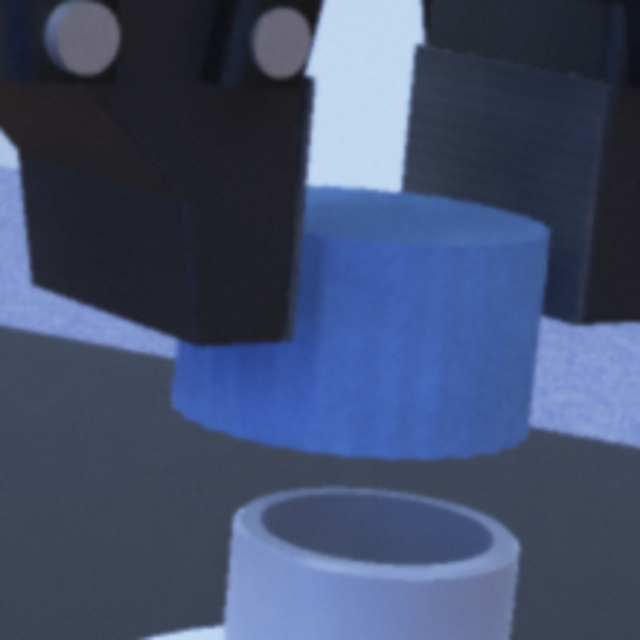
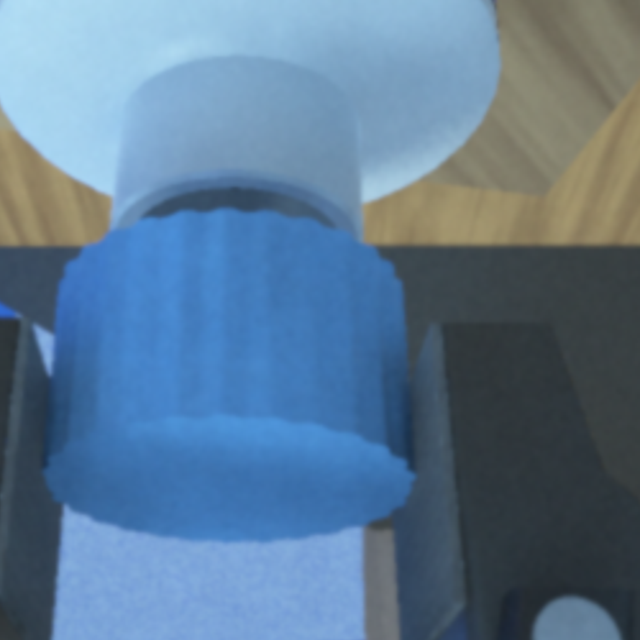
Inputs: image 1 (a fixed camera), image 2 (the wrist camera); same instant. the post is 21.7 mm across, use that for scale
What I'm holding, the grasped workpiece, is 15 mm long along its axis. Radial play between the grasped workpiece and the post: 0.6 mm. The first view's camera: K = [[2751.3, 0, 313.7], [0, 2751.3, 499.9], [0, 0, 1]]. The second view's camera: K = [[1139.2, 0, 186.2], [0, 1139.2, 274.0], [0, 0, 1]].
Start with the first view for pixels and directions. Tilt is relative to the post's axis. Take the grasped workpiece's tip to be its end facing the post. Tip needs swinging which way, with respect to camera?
Away from the camera.
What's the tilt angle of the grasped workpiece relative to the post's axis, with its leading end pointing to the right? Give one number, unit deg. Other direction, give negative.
0
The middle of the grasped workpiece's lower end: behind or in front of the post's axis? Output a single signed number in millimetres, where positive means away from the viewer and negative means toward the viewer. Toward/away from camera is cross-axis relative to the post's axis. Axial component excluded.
3
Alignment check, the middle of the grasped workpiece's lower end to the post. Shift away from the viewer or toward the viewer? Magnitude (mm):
toward, 3 mm
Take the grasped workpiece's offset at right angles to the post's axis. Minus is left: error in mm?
-3 mm
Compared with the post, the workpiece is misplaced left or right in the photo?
Left
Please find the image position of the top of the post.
(377,528)
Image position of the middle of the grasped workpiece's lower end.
(350,415)
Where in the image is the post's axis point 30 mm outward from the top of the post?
(417,133)
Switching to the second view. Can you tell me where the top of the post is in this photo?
(235,243)
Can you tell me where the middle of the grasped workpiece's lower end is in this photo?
(229,301)
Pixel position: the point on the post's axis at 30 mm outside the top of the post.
(224,597)
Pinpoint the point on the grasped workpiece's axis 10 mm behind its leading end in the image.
(228,418)
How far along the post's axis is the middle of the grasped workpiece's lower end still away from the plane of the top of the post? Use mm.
8 mm
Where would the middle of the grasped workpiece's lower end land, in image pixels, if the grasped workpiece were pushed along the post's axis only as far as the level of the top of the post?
(232,218)
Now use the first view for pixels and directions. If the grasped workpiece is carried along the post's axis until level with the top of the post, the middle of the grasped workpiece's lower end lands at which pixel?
(340,512)
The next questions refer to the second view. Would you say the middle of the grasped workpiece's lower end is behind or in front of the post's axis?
in front
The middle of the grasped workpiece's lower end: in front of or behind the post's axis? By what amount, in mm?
in front, 4 mm
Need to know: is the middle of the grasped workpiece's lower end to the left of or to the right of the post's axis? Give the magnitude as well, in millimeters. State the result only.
0 mm
